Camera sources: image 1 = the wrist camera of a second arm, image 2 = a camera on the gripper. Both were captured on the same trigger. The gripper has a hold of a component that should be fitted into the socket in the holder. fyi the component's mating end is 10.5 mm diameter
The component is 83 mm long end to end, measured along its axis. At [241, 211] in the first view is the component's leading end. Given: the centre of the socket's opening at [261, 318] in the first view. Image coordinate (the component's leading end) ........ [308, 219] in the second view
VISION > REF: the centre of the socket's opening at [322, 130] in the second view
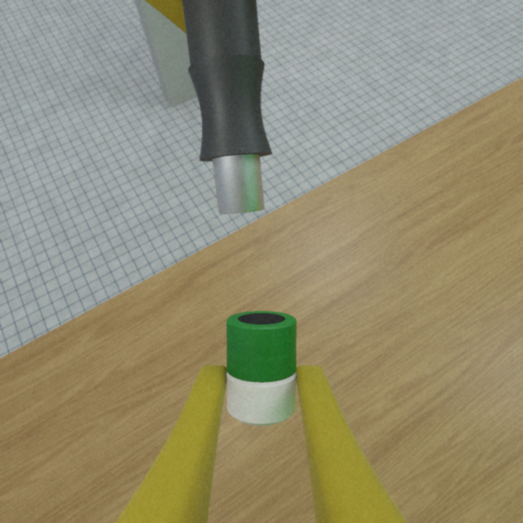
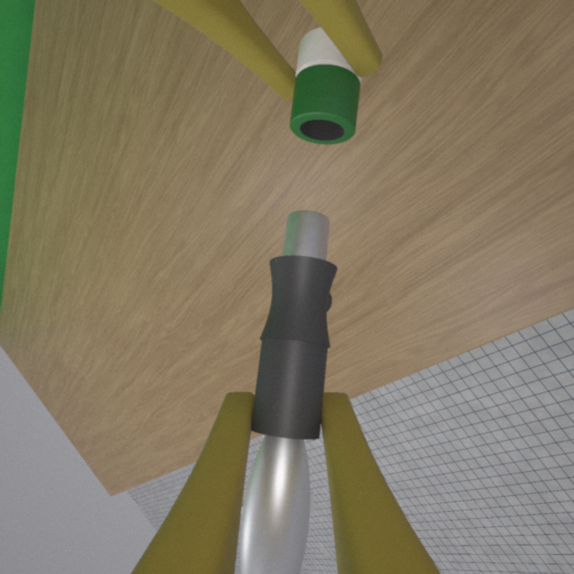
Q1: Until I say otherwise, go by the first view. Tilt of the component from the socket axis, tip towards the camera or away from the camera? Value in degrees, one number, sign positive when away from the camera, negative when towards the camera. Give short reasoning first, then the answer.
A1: If it were straight, the component would be seen about 92° from end-on
It's seen about 87° from end-on
Its rear end leans 92 - 87 = 5° towards the camera, so its tip points away from the camera
Answer: +5
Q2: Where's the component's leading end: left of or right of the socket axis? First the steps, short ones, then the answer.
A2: Tip at [241, 211], socket at [261, 318]
Gap along the axis ≈ 26.3 mm
Pushed straight in, it lands at [242, 325]
Its miss has a component of 19.1 px left
Scale that way ≈ 4.14 px/mm
Offset = 19.1 / 4.14 = 4.6 mm
Answer: left
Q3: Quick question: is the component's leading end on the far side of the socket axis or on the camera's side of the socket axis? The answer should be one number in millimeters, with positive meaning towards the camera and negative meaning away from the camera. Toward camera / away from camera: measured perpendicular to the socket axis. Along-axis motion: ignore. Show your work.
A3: The first view: tip at [241, 211], socket at [261, 318]
The second view: tip at [308, 219], socket at [322, 130]
Let g be the gap along the axis, d the offset away from the first view's camera, and s the offset to the right in the first view
s ≈ -4.6 mm
In the first view it looks 23.9 mm out along the axis: 0.97 g + 0.24 d + 0.01 s = 23.9
In the second view it looks -0.7 mm across the axis (right is positive): 0.63 d - 0.77 s = -0.7
Solving: g = 26.4 mm, d = -6.7 mm
Answer: +6.7
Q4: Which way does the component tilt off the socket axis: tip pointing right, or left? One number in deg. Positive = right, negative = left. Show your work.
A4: Tip at [241, 211]
30 mm back along its center line: [226, 68]
If it were straight, that would be at [241, 73]
The difference has a component of 13.7 px left
At about 4.67 px/mm, that's 13.7 / 4.67 = 2.9 mm
Its rear end leans asin(2.9 / 30) = 6° that way, so its tip points right
Answer: +6
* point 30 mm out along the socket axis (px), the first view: [261, 197]
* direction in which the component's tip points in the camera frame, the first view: [0.10, 0.98, 0.20]
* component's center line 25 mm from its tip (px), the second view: [297, 321]
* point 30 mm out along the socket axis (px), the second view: [308, 240]
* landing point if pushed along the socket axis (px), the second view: [321, 115]
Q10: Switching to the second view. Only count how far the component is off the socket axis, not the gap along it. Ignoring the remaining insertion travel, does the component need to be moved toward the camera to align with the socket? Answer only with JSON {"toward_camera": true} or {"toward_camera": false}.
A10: {"toward_camera": false}
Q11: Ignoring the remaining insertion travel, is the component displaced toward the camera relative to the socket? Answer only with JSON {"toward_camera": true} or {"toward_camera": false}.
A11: {"toward_camera": true}
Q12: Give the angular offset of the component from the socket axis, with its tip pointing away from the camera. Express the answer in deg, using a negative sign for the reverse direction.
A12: +8
